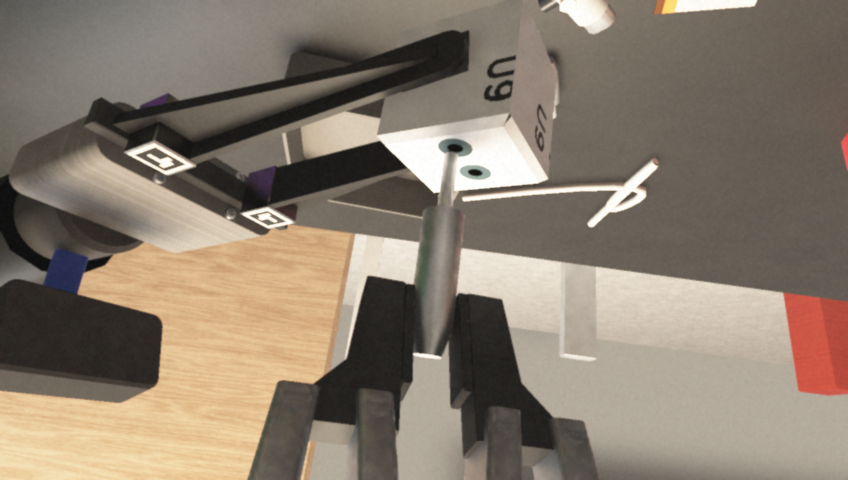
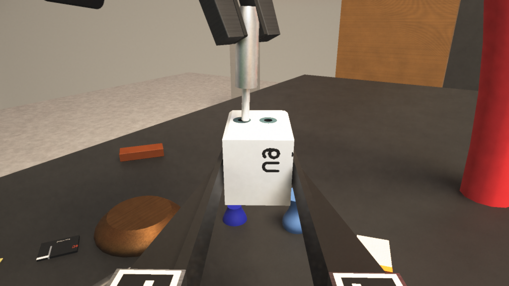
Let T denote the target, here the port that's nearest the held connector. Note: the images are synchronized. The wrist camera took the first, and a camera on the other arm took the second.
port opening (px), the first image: [455, 148]
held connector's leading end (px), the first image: [451, 153]
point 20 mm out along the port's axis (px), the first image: [444, 216]
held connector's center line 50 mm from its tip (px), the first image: [429, 337]
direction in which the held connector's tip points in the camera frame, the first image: [0.13, -0.94, 0.32]
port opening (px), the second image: [241, 120]
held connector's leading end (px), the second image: [245, 120]
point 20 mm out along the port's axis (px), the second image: [241, 82]
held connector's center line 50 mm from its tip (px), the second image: [247, 16]
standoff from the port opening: 0 mm
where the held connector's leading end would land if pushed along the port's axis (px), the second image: [245, 121]
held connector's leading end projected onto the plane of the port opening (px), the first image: [451, 152]
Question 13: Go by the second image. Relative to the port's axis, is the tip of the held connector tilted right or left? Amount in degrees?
left, 2°
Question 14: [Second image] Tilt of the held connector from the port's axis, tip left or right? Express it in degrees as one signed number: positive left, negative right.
2
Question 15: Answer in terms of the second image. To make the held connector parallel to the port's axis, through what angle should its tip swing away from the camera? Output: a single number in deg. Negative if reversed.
1
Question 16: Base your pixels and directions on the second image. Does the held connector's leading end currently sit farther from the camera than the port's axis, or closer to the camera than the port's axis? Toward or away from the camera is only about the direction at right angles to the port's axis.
closer
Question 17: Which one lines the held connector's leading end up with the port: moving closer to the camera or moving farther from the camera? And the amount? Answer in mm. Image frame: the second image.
farther, 2 mm
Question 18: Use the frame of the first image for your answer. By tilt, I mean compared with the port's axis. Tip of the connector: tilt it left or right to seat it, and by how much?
Right by 2°
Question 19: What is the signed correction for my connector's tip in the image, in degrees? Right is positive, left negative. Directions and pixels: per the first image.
2°
